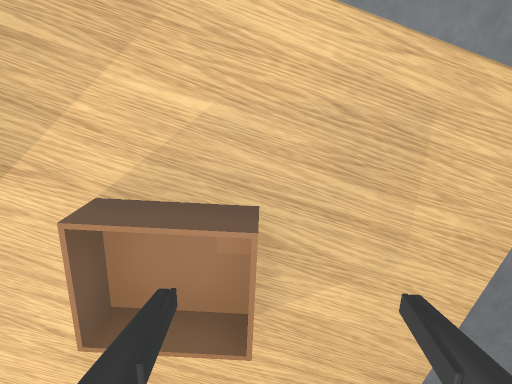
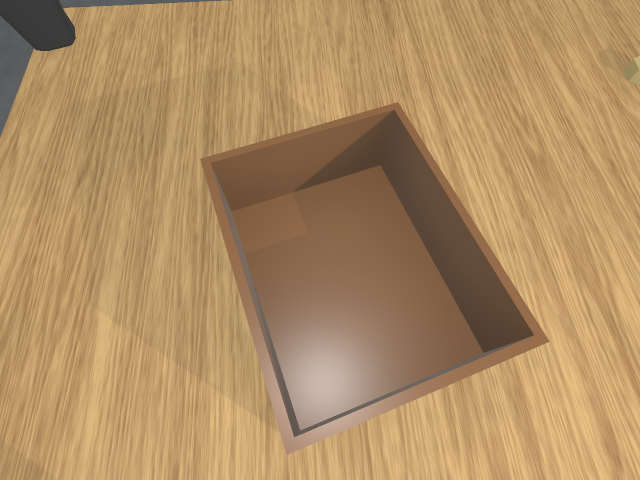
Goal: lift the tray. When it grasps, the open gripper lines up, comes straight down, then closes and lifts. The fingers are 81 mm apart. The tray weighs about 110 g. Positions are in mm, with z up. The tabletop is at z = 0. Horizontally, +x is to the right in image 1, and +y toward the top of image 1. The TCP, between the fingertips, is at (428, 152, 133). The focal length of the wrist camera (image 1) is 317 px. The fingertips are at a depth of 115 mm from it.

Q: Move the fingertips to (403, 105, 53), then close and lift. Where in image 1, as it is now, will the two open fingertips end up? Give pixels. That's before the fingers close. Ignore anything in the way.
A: (177, 280) and (301, 283)

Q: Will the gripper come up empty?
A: Yes

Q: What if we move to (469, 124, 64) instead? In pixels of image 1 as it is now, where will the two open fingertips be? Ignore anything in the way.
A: (279, 264) and (415, 267)

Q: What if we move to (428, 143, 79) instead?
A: (204, 247) and (356, 250)

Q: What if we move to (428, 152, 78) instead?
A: (204, 232) and (357, 235)

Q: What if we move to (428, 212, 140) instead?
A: (155, 133) and (438, 138)
